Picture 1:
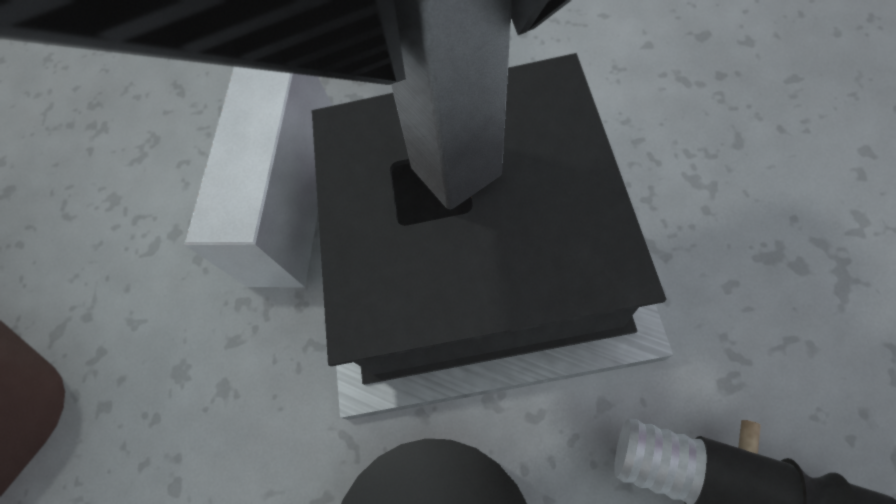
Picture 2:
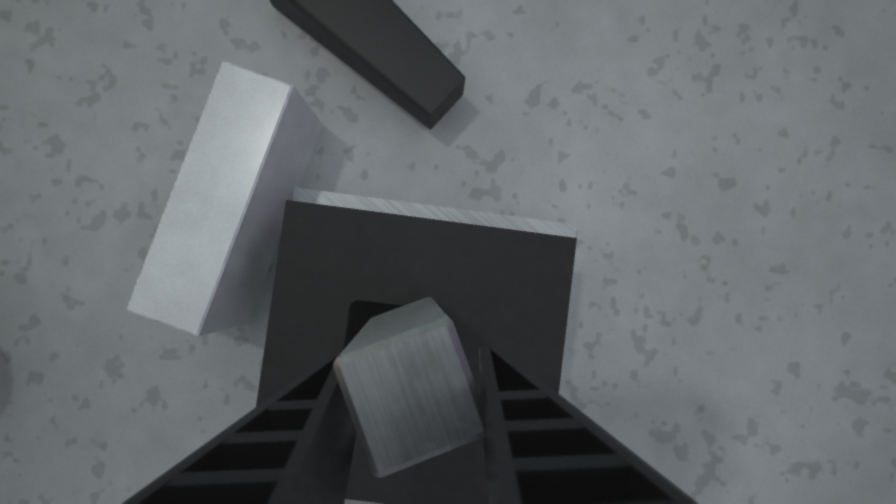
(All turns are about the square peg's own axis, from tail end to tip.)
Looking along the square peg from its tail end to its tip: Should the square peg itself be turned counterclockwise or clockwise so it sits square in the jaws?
Clockwise

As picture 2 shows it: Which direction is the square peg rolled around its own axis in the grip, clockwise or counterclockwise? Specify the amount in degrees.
Counterclockwise, 17.5°

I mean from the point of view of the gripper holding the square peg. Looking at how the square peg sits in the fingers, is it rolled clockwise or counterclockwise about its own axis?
Counterclockwise

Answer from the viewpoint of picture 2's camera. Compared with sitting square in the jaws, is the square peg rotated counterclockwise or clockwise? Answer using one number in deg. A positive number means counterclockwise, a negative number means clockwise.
17.5
